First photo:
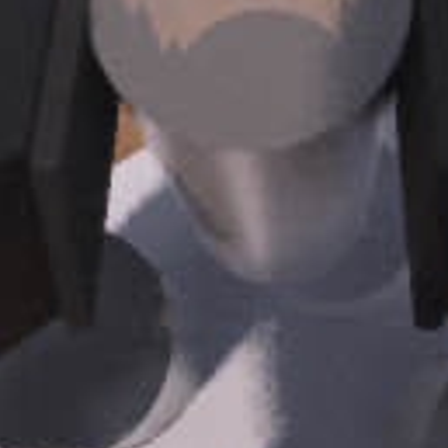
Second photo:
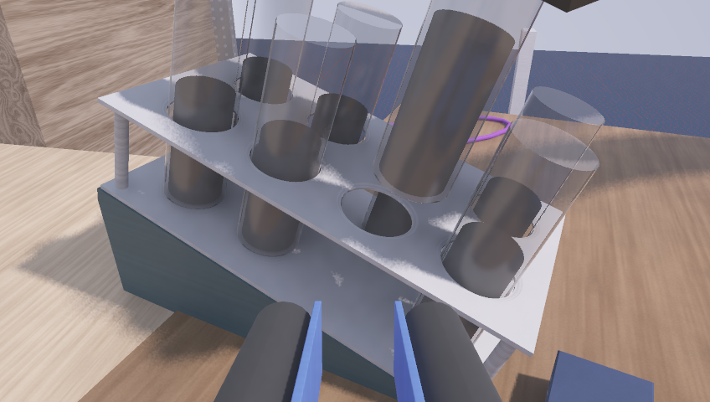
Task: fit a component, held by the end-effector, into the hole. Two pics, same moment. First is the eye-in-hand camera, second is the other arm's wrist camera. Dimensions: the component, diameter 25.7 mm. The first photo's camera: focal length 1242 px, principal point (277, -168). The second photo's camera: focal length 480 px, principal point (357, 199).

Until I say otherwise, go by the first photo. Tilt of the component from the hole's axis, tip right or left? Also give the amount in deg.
Right, 1 degree
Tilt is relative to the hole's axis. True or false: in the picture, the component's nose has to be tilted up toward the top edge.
True
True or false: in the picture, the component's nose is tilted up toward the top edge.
False
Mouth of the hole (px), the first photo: (334, 212)
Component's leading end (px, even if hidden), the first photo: (278, 191)
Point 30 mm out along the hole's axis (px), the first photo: (342, 182)
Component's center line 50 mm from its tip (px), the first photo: (265, 105)
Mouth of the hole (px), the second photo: (377, 208)
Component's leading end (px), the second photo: (410, 178)
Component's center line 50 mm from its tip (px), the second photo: (475, 23)
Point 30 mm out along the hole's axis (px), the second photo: (406, 136)
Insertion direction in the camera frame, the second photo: [-0.28, 0.77, 0.57]
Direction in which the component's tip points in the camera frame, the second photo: [-0.26, 0.76, 0.60]
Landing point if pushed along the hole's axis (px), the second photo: (390, 225)
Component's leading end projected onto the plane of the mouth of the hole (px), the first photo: (279, 210)
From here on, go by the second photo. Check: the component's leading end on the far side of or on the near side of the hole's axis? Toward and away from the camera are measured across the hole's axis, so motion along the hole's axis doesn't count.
Near side
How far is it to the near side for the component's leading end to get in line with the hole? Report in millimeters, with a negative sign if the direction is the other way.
-6.1
